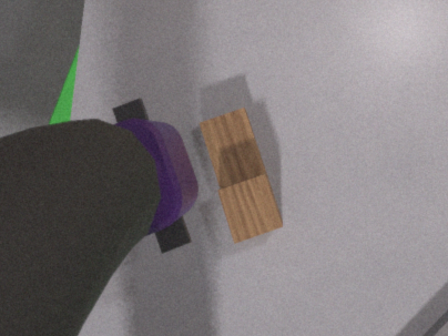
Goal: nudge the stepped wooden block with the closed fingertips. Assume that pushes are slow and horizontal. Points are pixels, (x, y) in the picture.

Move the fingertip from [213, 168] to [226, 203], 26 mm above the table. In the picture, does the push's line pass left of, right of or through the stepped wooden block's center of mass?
Left of it

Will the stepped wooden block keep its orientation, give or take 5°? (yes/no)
no
